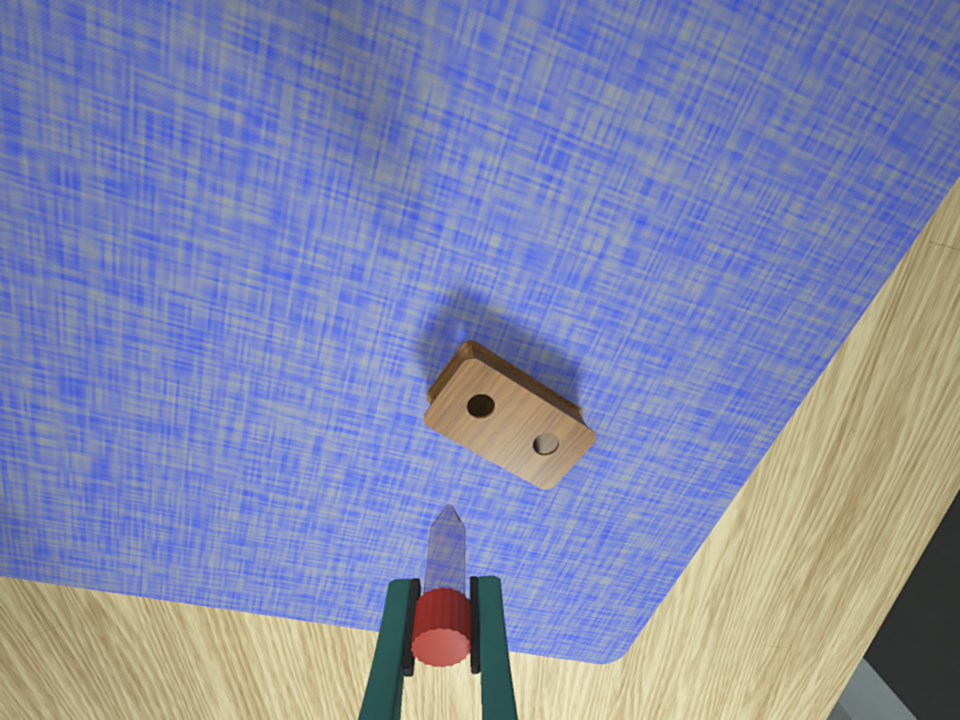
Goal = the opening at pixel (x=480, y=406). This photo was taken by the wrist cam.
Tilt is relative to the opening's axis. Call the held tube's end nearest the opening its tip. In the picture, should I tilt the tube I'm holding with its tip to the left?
Yes

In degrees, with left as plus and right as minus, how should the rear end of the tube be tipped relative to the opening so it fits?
-1.9°

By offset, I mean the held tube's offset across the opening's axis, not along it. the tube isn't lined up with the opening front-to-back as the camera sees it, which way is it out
back, away from the camera

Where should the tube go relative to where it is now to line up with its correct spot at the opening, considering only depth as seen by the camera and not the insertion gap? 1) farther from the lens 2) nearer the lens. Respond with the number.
2

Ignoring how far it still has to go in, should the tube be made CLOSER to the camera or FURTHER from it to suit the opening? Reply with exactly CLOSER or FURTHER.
CLOSER

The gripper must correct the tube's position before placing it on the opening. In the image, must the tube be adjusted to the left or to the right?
To the right

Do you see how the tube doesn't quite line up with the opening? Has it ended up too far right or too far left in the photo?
It's ended up too far left.

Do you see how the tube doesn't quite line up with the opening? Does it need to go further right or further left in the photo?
It needs to go further right.
